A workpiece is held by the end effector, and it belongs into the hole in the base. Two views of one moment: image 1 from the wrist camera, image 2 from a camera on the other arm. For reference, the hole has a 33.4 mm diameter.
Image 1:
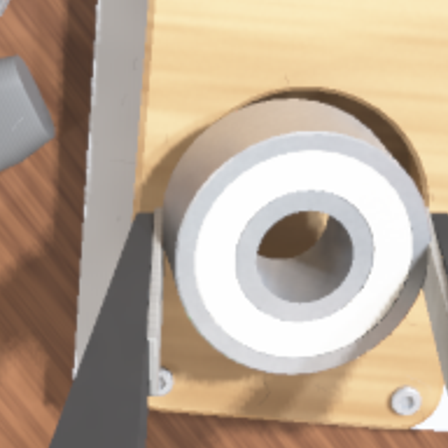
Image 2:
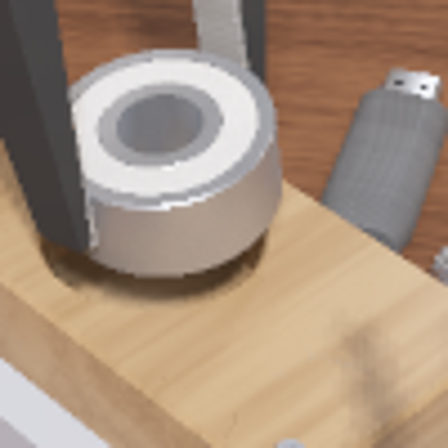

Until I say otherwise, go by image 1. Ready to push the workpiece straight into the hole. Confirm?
Not yet. Tilt the workpiece's tail end 8.2° left and 3.7° towards the camera, pivoting on its leading end. Shift the workpiece 2.9 mm right and 1.4 mm away from the camera. Then guide it straight in.
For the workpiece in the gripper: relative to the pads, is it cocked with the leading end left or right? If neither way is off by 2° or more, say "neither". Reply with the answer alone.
Left
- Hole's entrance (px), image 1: (303, 209)
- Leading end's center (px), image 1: (282, 216)
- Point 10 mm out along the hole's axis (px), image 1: (308, 234)
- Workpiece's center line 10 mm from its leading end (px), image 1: (298, 245)
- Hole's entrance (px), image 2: (151, 229)
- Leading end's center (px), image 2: (170, 193)
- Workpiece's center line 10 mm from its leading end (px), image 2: (162, 144)
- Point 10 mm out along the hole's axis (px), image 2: (152, 177)
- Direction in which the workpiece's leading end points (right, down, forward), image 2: [0.16, 0.75, 0.64]
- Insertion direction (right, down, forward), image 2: [0.03, 0.81, 0.58]
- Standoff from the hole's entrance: 5.5 mm
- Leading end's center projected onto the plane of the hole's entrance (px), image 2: (170, 221)
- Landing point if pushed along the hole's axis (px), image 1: (280, 203)
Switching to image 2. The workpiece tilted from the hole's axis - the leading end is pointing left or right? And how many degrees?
Right, 7.3°
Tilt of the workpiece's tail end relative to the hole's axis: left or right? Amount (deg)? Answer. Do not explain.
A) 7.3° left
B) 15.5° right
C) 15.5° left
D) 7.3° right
A
